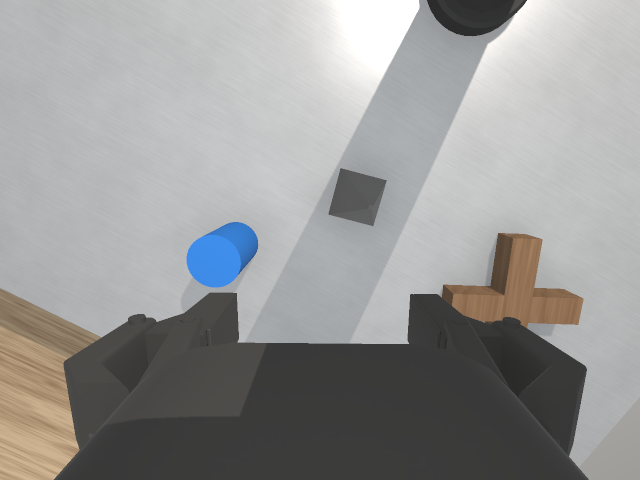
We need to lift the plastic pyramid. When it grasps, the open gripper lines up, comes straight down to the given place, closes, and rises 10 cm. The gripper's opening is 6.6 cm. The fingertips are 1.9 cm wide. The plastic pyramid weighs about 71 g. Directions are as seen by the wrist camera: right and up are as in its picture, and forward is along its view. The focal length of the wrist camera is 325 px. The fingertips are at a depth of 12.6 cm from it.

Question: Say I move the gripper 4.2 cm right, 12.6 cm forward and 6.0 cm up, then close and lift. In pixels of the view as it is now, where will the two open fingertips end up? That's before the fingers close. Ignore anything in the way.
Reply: [332, 200] and [417, 201]

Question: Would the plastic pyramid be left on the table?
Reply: No.

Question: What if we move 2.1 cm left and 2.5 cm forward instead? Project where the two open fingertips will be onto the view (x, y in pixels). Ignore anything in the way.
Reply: [205, 303] and [347, 304]

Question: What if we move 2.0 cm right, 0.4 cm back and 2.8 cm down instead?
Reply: [289, 392] and [466, 394]
